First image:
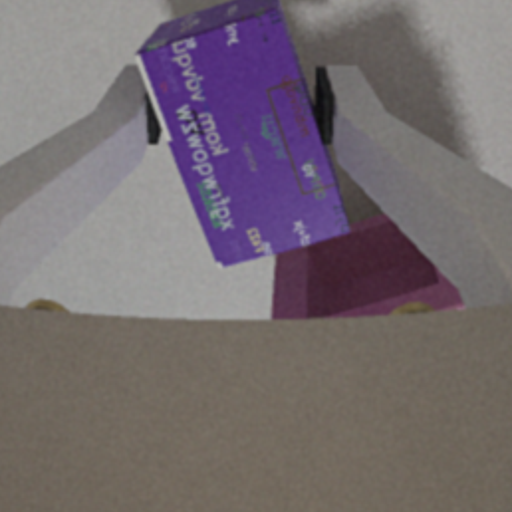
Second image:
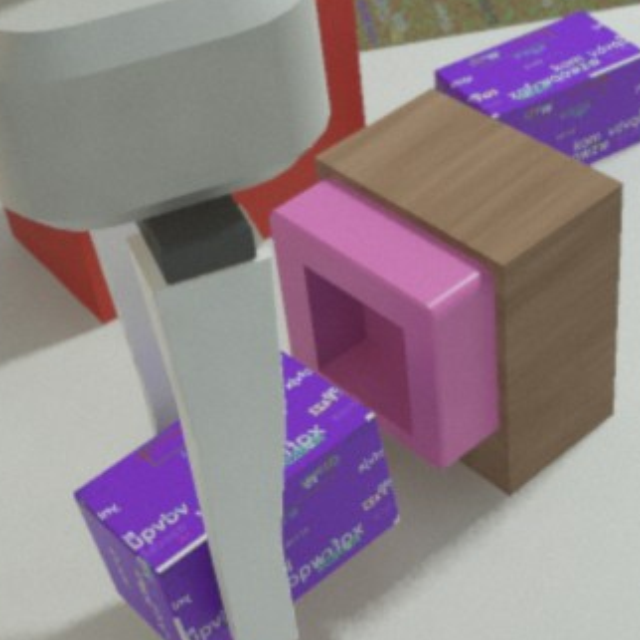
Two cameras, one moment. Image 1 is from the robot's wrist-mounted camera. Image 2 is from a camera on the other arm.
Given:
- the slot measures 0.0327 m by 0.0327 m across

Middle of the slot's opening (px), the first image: (367, 264)
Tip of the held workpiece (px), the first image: (283, 221)
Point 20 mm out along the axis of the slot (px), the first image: (343, 203)
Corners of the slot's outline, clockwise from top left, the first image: (306, 246), (419, 211), (439, 283), (306, 321)
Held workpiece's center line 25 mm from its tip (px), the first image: (251, 133)
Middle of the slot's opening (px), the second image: (358, 351)
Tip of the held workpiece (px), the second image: (341, 433)
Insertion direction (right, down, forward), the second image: [0.74, -0.51, 0.43]
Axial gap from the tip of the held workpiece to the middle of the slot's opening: 19 mm
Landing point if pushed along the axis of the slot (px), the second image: (407, 387)
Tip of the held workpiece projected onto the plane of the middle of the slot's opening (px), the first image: (308, 278)
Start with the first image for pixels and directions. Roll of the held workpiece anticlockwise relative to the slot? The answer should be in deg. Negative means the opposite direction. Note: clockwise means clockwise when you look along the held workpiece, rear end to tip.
4
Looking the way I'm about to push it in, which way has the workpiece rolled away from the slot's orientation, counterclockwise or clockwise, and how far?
Counterclockwise, 4°.
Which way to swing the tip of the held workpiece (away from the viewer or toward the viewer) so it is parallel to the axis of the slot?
Away
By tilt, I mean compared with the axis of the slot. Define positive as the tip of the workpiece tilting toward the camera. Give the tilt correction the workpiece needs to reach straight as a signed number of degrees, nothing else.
-3
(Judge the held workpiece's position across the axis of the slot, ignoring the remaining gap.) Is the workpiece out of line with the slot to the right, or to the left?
left
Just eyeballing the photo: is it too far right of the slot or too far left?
It's too far left.
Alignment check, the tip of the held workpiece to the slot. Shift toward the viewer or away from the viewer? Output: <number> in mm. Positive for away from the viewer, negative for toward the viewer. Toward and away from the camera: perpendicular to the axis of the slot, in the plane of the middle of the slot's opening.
-4
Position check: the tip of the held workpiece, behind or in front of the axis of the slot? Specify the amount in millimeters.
4 mm behind
